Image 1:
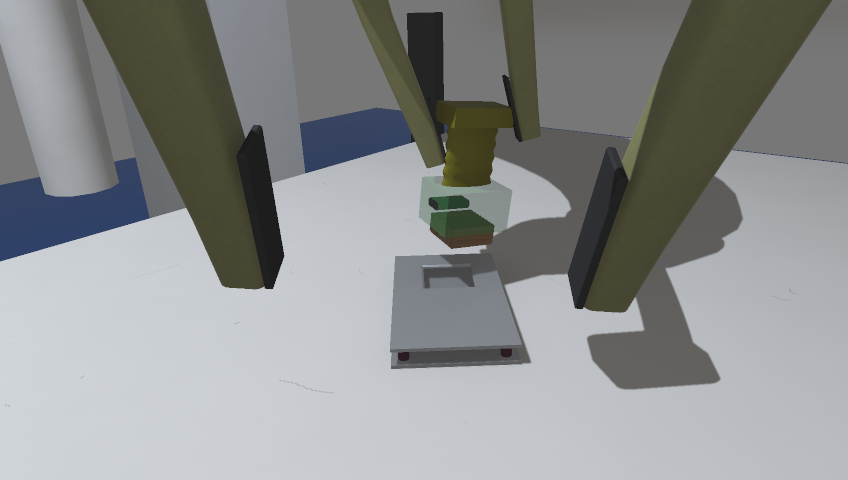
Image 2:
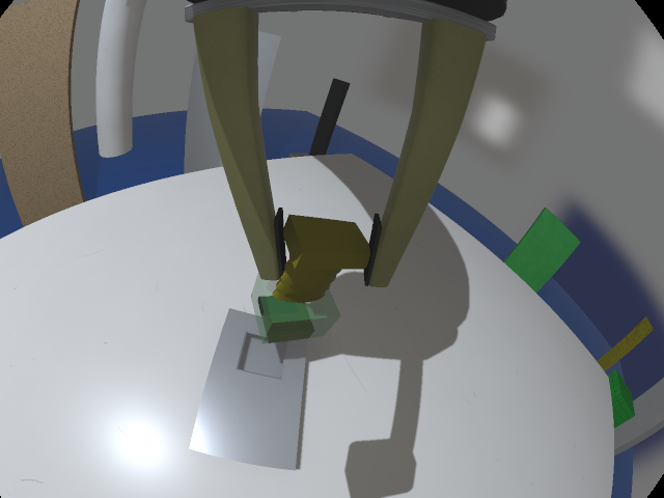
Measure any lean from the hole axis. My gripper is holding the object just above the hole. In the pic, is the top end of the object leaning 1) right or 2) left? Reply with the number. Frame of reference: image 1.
1

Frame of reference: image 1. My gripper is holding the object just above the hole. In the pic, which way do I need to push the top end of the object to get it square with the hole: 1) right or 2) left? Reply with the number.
2

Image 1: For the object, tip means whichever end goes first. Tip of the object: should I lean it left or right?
Right.

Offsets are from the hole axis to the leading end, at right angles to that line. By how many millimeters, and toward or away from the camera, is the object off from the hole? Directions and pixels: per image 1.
17 mm away from the camera.

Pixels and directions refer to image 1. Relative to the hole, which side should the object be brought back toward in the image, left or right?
Left

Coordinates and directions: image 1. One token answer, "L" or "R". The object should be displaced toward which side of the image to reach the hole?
L

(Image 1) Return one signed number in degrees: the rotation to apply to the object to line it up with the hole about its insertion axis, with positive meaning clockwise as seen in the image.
24

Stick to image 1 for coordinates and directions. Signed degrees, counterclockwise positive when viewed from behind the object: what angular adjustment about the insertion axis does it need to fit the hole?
-24

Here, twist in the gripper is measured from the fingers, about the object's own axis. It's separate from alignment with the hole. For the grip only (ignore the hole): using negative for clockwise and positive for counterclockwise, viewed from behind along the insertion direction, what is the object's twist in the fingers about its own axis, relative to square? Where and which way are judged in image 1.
24°

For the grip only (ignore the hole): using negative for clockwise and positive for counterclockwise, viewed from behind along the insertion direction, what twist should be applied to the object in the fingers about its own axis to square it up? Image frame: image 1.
-24°
